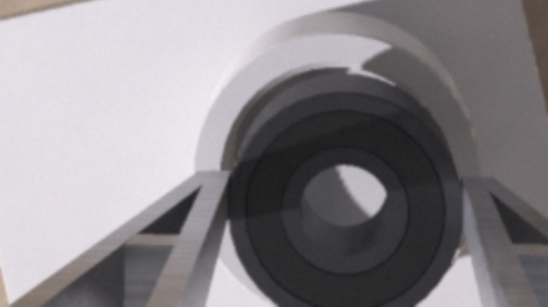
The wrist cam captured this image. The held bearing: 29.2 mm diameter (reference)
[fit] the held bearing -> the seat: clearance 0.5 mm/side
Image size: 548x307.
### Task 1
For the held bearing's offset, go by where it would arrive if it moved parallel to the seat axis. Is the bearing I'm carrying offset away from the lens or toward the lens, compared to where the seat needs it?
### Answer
It's offset toward the lens.
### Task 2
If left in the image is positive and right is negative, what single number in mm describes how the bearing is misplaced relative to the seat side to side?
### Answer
-1.3 mm
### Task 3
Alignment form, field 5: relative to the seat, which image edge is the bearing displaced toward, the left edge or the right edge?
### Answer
Right edge
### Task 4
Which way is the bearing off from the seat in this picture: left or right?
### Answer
right
